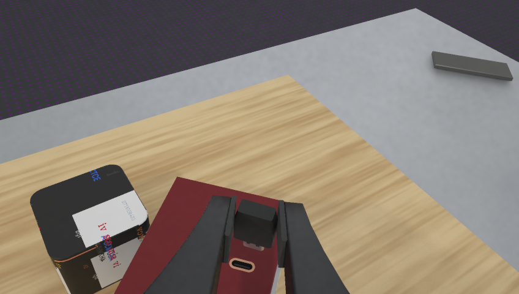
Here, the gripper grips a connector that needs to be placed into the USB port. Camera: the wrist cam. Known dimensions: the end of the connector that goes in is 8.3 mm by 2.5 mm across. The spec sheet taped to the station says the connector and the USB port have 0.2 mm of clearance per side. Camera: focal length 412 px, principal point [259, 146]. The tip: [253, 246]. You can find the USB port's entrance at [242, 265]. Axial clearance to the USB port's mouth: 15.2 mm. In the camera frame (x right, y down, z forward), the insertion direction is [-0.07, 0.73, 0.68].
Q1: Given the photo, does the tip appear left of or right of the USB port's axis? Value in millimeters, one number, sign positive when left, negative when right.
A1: -3.9
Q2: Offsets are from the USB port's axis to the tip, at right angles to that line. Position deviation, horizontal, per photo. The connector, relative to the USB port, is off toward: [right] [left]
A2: Right
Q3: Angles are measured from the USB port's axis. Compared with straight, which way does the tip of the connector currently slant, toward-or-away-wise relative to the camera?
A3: Away from the camera
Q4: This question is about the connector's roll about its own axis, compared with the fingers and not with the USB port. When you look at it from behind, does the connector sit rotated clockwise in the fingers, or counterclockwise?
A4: clockwise
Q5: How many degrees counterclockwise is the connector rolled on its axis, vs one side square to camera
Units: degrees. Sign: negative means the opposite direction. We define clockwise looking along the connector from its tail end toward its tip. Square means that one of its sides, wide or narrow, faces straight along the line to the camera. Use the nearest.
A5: -13
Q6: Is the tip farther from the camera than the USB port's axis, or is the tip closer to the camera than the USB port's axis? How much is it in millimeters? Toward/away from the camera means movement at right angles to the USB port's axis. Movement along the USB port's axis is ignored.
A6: closer, 0.5 mm
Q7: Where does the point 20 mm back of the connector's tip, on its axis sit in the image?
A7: [256, 216]
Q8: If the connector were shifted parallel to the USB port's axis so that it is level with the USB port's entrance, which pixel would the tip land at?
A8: [251, 266]
